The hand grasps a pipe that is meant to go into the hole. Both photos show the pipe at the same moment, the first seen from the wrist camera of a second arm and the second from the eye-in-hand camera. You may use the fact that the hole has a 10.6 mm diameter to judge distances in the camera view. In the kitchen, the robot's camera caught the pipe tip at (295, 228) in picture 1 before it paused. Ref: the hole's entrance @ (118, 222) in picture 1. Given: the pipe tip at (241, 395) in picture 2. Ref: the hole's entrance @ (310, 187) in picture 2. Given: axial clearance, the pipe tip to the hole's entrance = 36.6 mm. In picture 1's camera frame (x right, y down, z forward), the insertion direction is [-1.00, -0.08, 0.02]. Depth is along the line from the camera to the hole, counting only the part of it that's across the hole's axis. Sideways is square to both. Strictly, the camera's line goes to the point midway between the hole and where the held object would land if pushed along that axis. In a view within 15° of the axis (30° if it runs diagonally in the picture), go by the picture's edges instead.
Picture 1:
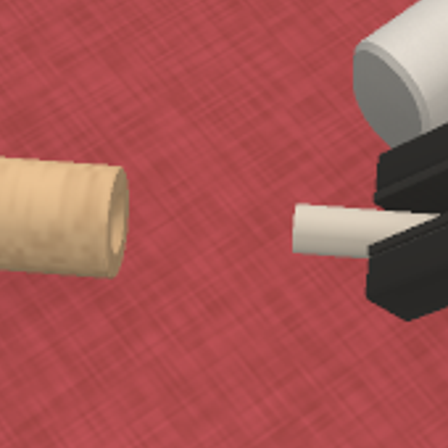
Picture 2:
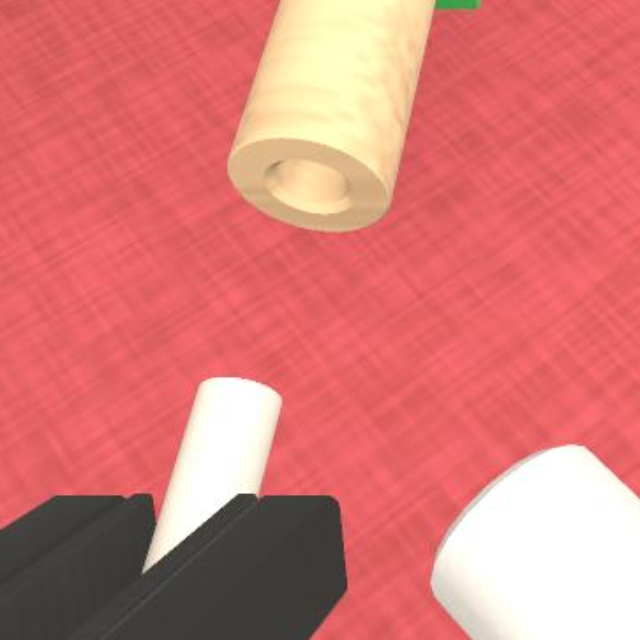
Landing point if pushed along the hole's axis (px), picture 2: (303, 174)
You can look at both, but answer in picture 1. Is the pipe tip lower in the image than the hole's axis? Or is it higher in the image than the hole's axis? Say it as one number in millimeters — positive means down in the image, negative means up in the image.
-2
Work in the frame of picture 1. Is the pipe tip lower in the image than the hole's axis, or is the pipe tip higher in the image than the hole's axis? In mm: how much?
2 mm higher
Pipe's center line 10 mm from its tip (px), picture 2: (220, 466)
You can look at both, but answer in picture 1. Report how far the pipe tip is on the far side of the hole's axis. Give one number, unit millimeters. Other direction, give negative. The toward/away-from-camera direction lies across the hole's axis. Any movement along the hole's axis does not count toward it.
-3
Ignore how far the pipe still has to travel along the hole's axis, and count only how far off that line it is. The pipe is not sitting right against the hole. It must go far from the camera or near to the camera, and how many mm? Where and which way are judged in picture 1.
Far from the camera, by 3 mm.
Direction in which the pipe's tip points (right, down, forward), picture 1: [-1.00, -0.08, 0.02]
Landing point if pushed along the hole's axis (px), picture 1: (116, 214)
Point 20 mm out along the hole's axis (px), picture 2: (279, 300)
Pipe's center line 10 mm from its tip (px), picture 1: (344, 232)
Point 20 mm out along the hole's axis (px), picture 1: (214, 230)
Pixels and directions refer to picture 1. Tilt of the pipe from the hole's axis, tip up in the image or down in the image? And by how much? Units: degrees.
0 degrees
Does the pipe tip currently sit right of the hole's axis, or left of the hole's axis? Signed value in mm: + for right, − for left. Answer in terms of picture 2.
-1
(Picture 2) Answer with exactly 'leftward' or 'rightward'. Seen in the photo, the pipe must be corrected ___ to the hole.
rightward
